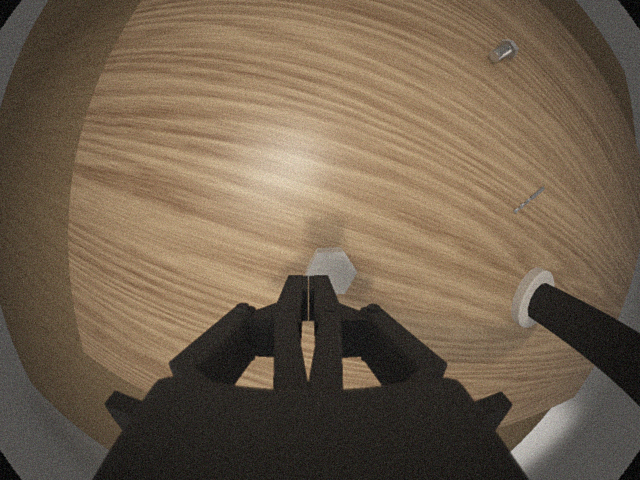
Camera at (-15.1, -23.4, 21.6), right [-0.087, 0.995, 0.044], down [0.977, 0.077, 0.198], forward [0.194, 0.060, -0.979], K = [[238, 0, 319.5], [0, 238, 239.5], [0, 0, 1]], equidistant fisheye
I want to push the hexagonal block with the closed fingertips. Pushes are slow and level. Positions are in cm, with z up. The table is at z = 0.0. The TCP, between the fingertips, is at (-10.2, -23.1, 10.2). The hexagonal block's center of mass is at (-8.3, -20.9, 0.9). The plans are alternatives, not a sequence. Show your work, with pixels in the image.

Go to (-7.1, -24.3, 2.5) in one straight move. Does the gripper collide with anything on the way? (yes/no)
Path of the gripper's tip: (308, 289) to (291, 285)
Height above the table: 10.2 cm to 2.5 cm
Nothing is in the way.
Answer: no

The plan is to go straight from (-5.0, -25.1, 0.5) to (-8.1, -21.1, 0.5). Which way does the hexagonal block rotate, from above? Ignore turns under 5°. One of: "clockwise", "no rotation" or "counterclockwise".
Center of mass: (330, 270)
Path: (284, 297) to (327, 271)
The line of the push goes through the center of mass.
That leaves almost no lever to turn it.
Answer: no rotation
